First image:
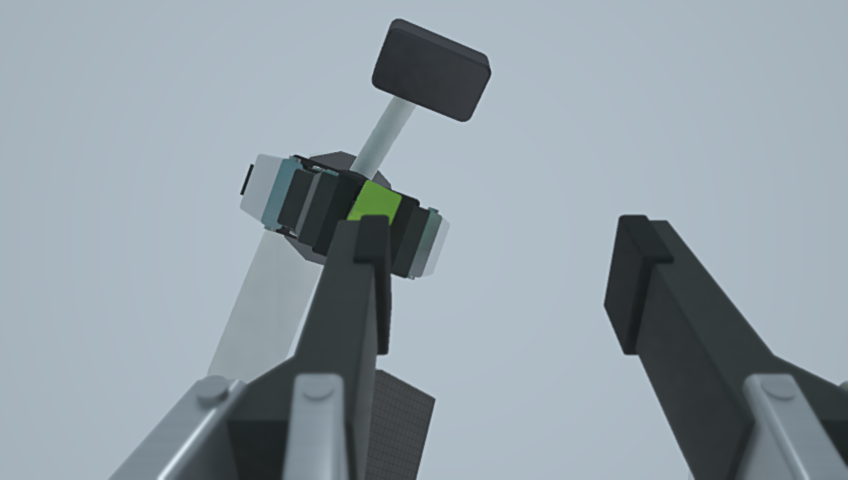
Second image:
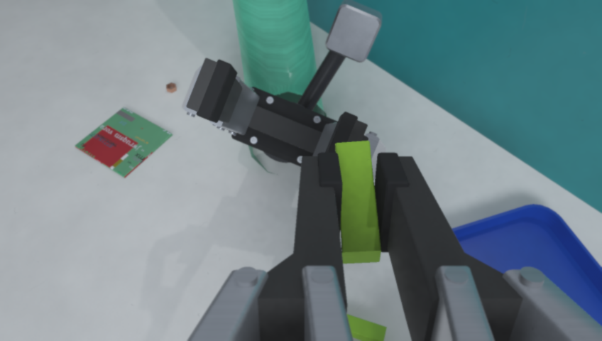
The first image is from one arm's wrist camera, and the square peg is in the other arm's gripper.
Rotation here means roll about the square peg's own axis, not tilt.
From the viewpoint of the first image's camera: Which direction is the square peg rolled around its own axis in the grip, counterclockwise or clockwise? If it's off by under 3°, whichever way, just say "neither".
clockwise
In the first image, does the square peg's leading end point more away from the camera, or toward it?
toward
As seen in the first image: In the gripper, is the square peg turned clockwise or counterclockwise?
clockwise
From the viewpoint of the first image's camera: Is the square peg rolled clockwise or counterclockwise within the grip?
clockwise
